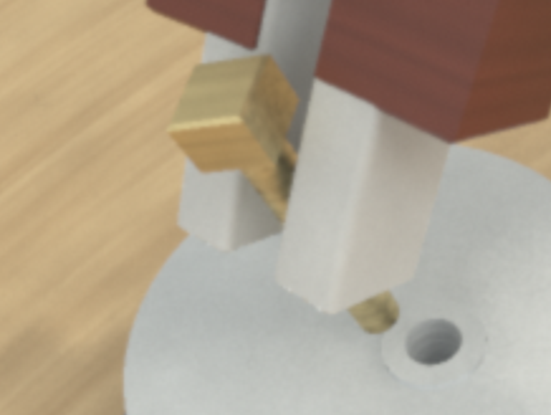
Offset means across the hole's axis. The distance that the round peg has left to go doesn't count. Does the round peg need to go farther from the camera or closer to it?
Closer to the camera, by 6.0 mm.

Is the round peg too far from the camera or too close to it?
Too far from the camera, by 6.0 mm.

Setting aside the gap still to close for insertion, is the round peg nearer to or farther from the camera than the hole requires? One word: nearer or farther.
farther

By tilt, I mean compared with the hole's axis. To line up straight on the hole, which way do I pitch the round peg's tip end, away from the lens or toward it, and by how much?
Toward the lens, 3.8°

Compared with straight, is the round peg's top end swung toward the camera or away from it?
The top end is swung toward the camera.

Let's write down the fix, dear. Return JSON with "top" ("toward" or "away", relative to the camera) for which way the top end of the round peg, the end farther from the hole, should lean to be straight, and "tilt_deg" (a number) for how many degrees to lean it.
{"top": "away", "tilt_deg": 3.8}

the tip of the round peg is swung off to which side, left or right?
right

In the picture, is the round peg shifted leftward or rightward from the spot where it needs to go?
It's shifted leftward.
